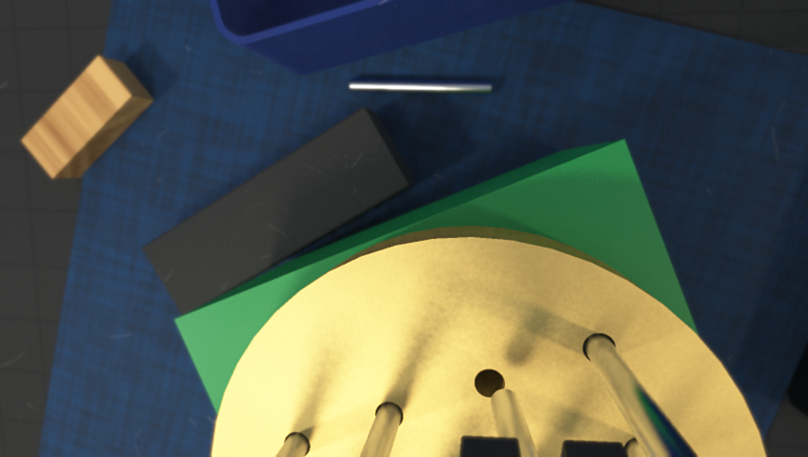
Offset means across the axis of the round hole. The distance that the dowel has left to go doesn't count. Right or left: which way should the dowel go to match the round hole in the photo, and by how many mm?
Left, 2.9 mm
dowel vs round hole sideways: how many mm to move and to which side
2.9 mm, left
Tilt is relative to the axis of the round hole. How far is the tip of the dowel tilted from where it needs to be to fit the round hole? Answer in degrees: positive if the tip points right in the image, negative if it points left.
-4°
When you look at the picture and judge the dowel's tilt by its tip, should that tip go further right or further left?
The tip should go further right.
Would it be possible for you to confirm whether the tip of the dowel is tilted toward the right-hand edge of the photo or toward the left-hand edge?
It is tilted toward the left-hand edge.
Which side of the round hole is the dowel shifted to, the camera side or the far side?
The camera side, 0.7 mm.
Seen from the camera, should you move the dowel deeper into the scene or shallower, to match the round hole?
Deeper
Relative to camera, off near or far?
Near
